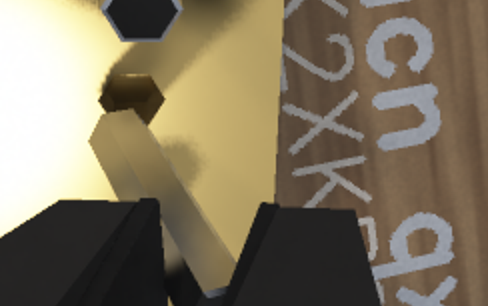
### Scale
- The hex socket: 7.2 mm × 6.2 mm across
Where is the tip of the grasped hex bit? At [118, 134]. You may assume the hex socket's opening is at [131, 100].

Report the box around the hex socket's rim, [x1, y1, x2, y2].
[99, 73, 163, 126]

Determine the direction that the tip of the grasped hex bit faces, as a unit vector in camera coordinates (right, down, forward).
[-0.48, -0.33, 0.81]

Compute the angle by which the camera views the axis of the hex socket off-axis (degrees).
22°

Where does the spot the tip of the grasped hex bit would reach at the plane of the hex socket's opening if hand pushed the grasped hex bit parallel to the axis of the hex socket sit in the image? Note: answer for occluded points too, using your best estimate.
[117, 112]

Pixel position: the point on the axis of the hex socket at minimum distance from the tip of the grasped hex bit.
[133, 120]

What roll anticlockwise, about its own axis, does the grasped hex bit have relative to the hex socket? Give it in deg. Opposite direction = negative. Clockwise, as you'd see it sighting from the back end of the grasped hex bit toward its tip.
5

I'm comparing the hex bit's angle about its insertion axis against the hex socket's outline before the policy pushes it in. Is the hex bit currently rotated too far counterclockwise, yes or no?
Yes.

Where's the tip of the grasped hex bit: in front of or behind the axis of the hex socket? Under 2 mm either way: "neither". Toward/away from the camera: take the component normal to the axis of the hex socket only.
neither

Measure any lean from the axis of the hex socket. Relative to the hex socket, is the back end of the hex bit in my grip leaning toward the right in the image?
Yes

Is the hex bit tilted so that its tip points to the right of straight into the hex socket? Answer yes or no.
no

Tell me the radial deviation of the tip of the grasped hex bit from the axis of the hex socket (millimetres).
2.1 mm
